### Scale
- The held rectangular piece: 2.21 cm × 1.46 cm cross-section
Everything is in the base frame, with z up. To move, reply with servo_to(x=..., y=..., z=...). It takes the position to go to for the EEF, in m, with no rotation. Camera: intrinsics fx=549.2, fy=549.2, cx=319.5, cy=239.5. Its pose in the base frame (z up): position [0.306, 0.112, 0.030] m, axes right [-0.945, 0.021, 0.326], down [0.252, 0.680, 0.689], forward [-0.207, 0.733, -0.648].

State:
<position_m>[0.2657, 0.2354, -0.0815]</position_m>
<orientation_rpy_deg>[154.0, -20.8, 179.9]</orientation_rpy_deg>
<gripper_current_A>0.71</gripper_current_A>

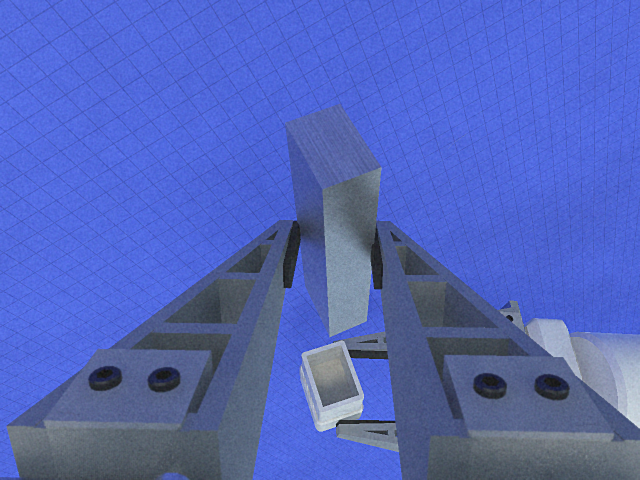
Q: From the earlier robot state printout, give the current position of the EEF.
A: [0.2657, 0.2354, -0.0815]
